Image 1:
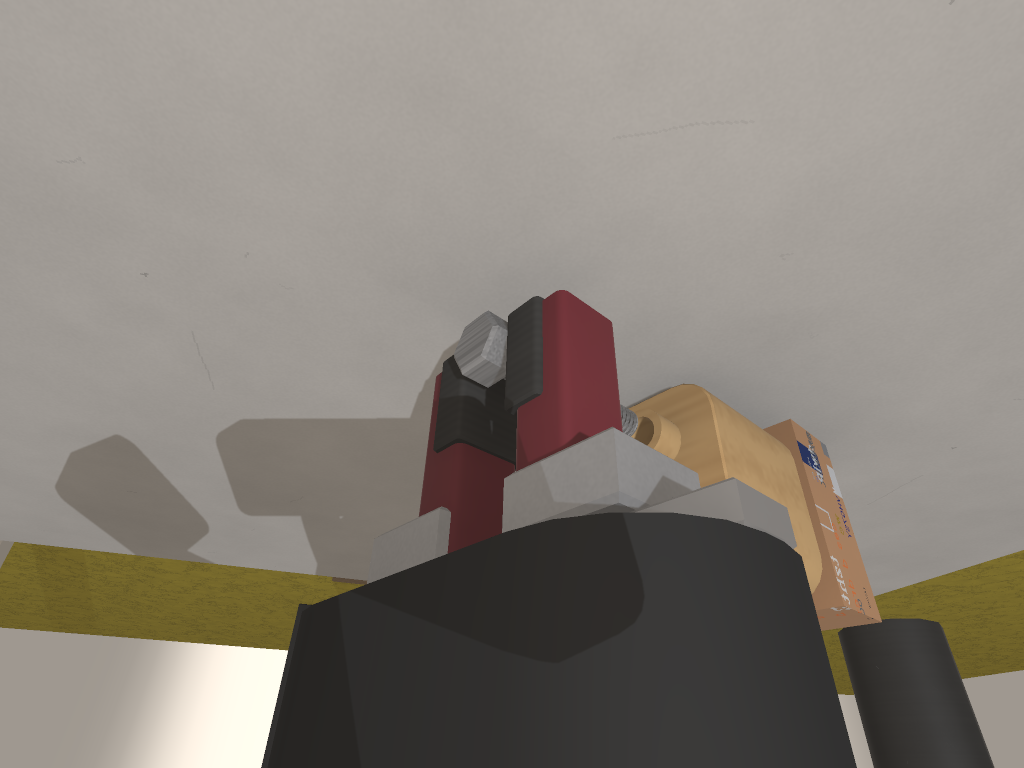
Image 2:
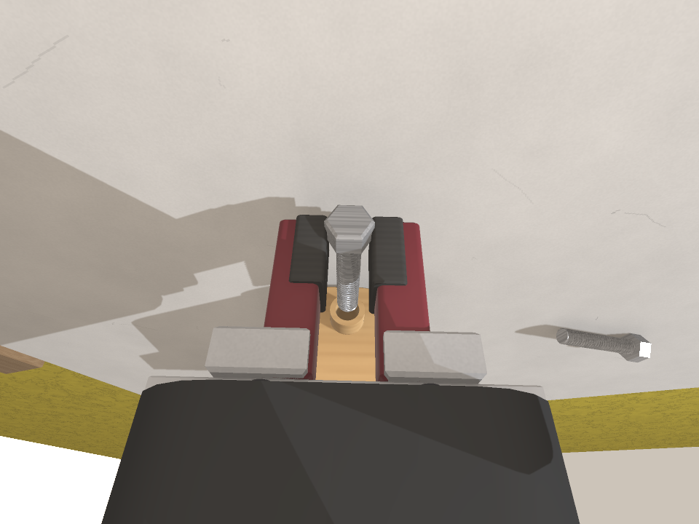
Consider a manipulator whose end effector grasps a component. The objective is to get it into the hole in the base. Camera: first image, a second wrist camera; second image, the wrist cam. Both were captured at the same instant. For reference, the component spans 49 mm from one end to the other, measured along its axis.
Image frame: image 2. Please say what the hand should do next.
It's lined up and straight, so guide it straight in.
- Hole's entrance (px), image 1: (639, 433)
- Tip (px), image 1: (626, 426)
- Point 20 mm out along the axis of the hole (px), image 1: (585, 403)
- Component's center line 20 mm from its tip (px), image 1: (570, 395)
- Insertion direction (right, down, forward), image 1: [0.74, 0.40, 0.54]
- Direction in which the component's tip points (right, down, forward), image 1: [0.74, 0.40, 0.54]
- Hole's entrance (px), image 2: (347, 309)
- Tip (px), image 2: (347, 303)
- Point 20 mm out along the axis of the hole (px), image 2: (348, 282)
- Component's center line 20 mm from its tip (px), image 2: (348, 274)
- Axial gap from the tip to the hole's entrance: 5.0 mm
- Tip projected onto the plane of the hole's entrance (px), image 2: (347, 309)
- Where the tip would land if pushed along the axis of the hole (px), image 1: (639, 433)
